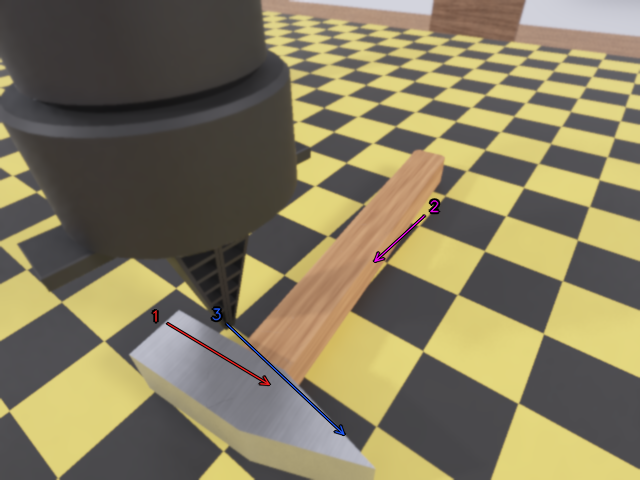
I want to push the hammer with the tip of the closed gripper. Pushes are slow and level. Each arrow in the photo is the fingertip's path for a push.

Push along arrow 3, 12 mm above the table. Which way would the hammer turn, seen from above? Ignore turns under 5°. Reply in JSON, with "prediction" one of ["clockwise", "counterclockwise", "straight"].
{"prediction": "clockwise"}
